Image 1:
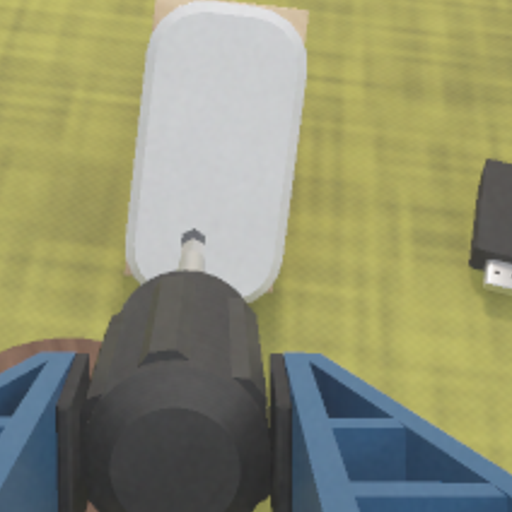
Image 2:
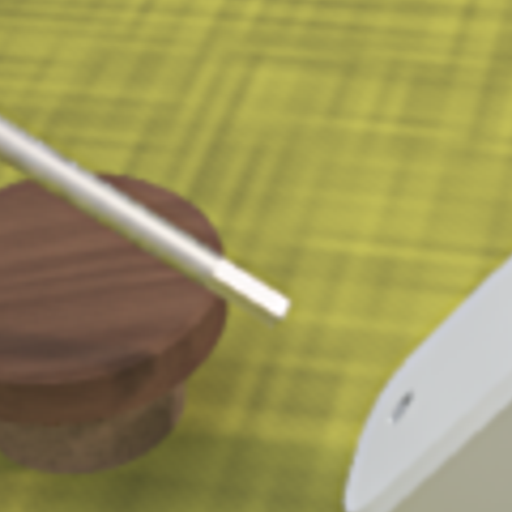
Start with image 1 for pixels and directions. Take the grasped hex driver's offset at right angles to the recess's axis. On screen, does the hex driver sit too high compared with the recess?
Yes
